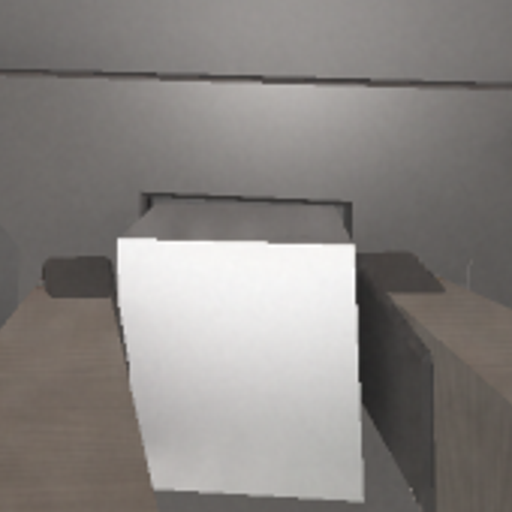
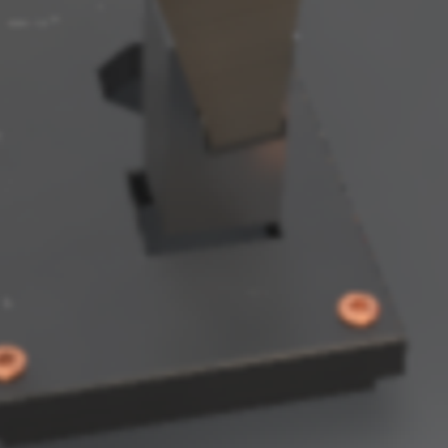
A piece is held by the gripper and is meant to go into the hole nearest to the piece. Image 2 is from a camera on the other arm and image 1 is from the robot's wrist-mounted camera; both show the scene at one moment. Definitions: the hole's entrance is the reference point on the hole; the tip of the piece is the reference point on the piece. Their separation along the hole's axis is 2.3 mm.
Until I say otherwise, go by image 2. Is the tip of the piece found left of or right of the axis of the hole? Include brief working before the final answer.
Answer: Tip at [209, 191], hole at [201, 202]
Gap along the axis ≈ 2.3 mm
Pushed straight in, it lands at [209, 202]
Its miss has a component of 7.9 px right
Scale that way ≈ 6.57 px/mm
Offset = 7.9 / 6.57 = 1.2 mm
Answer: Right

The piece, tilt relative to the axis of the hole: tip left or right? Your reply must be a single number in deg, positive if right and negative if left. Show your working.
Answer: Tip at [209, 191]
10 mm back along its center line: [212, 138]
If it were straight, that would be at [208, 138]
The difference has a component of 3.8 px right
At about 6.78 px/mm, that's 3.8 / 6.78 = 0.6 mm
Its tail end leans asin(0.6 / 10) = 3° that way, so its tip points left
Answer: -3

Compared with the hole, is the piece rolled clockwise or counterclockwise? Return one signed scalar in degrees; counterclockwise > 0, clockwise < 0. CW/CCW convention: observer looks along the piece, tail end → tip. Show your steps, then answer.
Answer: Across its tip, its midline runs from [152, 197] to [265, 184]
Matched to the hole, that would run from [152, 196] to [266, 185]
So it's rolled about 1° counterclockwise
Answer: 1

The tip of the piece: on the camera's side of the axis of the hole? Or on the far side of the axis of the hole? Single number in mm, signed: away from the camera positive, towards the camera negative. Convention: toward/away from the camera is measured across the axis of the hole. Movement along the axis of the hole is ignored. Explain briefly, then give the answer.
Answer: Tip at [209, 191], hole at [201, 202]
Gap along the axis ≈ 2.3 mm
Pushed straight in, it lands at [209, 202]
Its miss has a component of 0.3 px towards the camera
Scale that way ≈ 4.22 px/mm
Offset = 0.3 / 4.22 = 0.1 mm
Answer: -0.1

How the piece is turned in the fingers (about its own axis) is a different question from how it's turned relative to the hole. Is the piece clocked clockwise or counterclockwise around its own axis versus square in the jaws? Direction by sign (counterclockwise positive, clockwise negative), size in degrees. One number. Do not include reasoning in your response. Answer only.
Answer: -1
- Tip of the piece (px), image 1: [247, 298]
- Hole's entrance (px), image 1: [245, 305]
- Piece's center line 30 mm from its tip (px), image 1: [238, 358]
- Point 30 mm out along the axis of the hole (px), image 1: [231, 388]
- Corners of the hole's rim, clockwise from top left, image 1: [145, 197], [346, 206], [349, 419], [143, 403]
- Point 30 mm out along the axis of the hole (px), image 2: [197, 38]
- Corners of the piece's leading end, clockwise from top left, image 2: [141, 161], [252, 149], [280, 221], [163, 235]
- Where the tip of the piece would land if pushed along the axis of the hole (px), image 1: [247, 293]
